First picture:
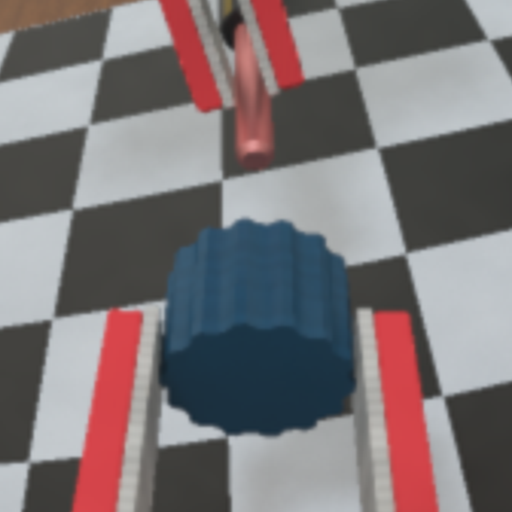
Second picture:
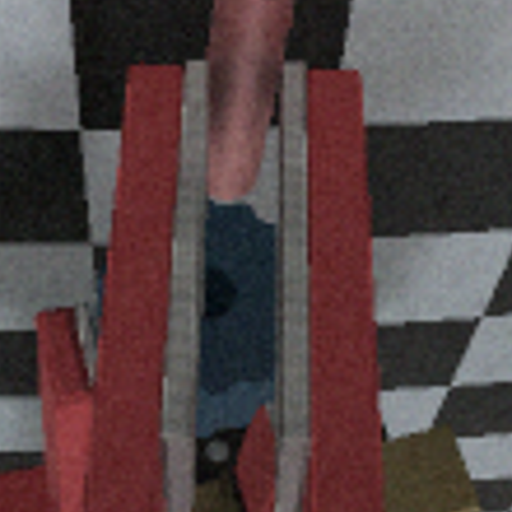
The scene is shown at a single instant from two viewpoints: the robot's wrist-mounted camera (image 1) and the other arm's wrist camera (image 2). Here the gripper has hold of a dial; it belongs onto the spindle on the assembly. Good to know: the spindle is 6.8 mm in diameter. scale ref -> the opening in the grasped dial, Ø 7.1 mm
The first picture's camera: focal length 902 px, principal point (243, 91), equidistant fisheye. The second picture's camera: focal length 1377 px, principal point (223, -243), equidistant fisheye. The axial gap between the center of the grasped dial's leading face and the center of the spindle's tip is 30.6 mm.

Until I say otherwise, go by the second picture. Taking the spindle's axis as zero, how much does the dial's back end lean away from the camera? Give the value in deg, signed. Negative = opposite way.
-1
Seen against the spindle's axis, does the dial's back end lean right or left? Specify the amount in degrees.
left, 2°
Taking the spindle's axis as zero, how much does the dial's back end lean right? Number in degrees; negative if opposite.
-2
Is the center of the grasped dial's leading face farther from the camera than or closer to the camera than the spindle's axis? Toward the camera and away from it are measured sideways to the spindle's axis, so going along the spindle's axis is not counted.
closer
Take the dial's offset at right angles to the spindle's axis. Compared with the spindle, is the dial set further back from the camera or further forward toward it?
Further forward
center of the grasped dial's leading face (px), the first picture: (258, 282)
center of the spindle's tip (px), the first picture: (255, 160)
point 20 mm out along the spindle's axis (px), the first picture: (258, 239)
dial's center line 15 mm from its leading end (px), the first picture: (257, 360)
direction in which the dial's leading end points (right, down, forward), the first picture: [0.02, -0.58, 0.81]
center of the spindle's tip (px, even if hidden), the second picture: (225, 175)
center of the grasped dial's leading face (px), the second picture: (208, 292)
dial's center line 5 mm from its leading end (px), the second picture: (204, 306)
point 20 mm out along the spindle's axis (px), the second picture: (212, 249)
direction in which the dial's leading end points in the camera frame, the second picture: [0.11, -0.69, -0.71]
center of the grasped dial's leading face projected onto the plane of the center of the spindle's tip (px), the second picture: (226, 187)
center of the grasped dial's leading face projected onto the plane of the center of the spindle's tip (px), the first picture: (254, 154)
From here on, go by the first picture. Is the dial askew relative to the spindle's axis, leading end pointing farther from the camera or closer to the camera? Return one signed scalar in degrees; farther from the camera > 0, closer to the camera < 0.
0
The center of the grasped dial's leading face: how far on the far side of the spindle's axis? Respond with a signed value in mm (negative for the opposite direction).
-1.3
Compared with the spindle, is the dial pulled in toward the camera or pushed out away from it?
Pulled in
